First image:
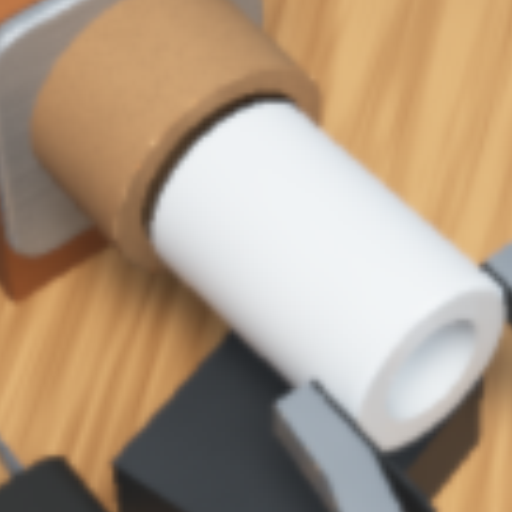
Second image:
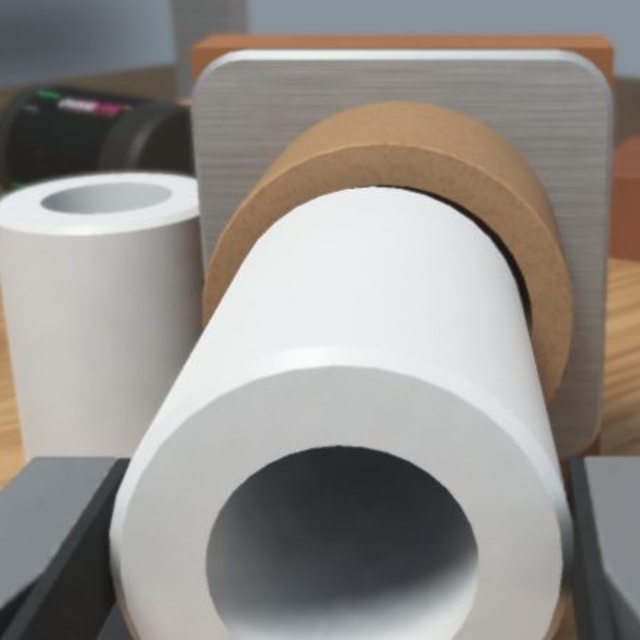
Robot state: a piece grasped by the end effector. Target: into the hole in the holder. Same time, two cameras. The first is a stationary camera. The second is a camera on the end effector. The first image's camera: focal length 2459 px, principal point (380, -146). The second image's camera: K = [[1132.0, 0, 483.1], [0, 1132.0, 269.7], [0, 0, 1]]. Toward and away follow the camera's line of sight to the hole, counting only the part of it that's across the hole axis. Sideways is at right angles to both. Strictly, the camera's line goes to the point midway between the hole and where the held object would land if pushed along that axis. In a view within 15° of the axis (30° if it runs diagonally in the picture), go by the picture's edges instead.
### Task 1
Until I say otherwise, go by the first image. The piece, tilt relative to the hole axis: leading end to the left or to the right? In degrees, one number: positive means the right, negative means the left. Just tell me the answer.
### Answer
-3

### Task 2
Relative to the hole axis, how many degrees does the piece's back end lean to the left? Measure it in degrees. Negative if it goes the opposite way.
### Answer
-3

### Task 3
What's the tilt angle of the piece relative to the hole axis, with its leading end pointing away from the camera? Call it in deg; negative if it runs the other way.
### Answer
0

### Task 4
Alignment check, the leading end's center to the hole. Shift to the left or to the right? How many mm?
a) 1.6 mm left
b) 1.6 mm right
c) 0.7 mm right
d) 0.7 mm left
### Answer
c

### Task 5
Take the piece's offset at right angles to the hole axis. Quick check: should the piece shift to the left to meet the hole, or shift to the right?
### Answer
It should shift to the right.

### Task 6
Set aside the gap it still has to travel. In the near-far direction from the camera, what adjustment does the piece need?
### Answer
Move it farther from the camera.
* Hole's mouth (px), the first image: (222, 171)
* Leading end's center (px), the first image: (231, 185)
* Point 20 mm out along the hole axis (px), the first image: (286, 236)
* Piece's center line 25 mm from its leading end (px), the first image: (316, 263)
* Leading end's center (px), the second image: (376, 331)
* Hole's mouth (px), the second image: (388, 325)
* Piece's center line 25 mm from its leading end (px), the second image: (365, 410)
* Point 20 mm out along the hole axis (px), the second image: (374, 386)
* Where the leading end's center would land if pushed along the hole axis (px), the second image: (379, 319)
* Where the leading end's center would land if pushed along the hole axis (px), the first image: (217, 171)

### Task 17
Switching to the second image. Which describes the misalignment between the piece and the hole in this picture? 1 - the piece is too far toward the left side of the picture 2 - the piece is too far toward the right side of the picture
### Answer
1
